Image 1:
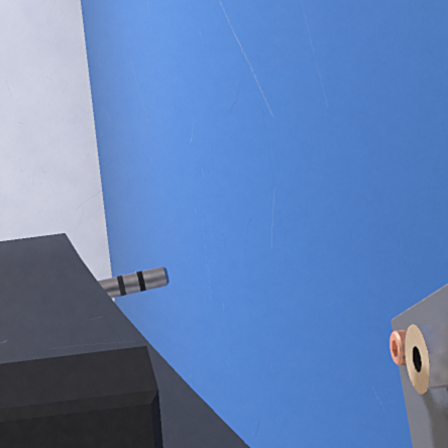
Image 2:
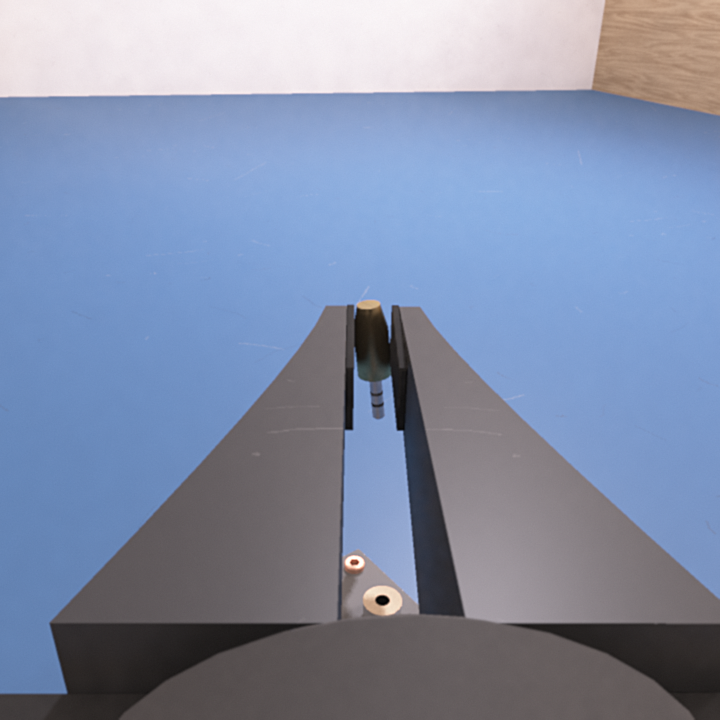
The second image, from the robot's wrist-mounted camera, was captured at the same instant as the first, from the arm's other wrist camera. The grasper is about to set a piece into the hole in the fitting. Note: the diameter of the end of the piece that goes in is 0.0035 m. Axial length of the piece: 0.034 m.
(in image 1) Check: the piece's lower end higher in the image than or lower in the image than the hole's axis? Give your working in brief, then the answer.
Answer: Tip at [167, 275], hole at [417, 359]
Gap along the axis ≈ 29.2 mm
Pushed straight in, it lands at [336, 254]
Its miss has a component of 113.1 px toward the top of the picture
Scale that way ≈ 6.41 px/mm
Offset = 113.1 / 6.41 = 17.6 mm
So: higher
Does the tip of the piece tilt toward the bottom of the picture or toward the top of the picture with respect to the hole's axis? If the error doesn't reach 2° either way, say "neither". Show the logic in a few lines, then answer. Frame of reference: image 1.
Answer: Tip at [167, 275]
10 mm back along its center line: [111, 288]
If it were straight, that would be at [110, 282]
The difference has a component of 5.5 px toward the bottom of the picture
At about 5.74 px/mm, that's 5.5 / 5.74 = 1.0 mm
Its tail end leans asin(1.0 / 10) = 6° that way, so its tip points toward the top of the picture
So: up
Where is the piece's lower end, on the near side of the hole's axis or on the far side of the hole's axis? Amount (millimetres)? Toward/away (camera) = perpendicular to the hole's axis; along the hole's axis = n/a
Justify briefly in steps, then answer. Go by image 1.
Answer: Image 1: tip at [167, 275], hole at [417, 359]
Image 2: tip at [378, 417], hole at [382, 600]
Let g be the gap along the axis, d the offset away from image 1's camera, and s the offset downward in image 1
s ≈ -17.6 mm
In image 1 it looks 38.4 mm out along the axis: 0.95 g + 0.3 d + 0.02 s = 38.4
In image 2 it looks -3.1 mm across the axis (right is positive): -0.51 d - 0.86 s = -3.1
Solving: g = 29.5 mm, d = 35.8 mm
So: 35.8 mm to the far side
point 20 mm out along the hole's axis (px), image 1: [273, 376]
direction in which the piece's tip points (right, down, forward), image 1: [0.97, -0.22, -0.09]
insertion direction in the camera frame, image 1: [0.99, -0.12, -0.04]
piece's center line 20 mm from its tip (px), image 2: [373, 353]
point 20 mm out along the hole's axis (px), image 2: [384, 538]
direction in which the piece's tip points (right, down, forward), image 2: [0.08, 0.88, 0.46]
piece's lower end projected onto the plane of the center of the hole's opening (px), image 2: [376, 500]
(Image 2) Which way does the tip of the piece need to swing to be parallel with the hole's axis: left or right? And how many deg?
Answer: 6° left
